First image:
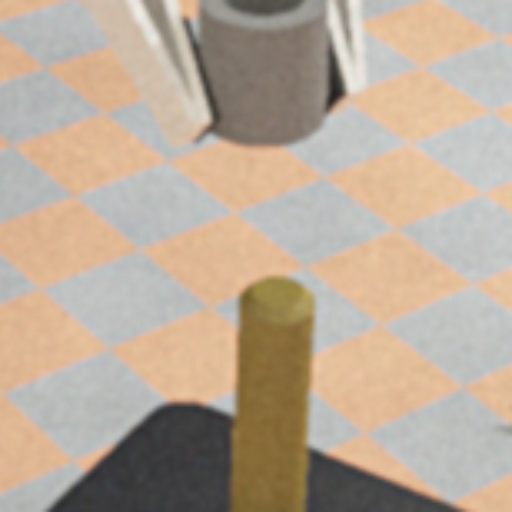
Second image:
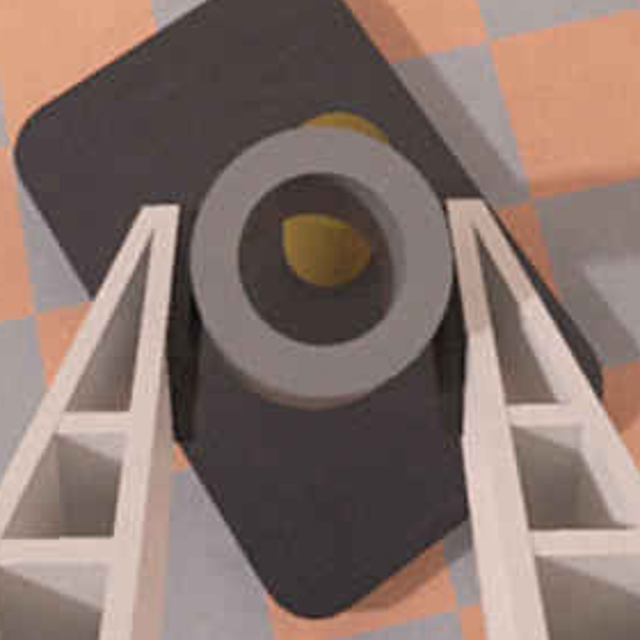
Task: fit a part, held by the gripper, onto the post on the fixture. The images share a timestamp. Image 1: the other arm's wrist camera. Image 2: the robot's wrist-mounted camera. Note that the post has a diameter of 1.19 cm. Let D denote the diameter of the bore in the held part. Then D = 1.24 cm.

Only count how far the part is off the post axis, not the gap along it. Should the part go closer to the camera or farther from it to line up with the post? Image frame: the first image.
Closer
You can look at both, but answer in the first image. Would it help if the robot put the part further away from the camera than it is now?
No
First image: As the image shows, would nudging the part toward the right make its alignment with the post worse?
No
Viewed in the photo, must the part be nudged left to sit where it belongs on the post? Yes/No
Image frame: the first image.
No
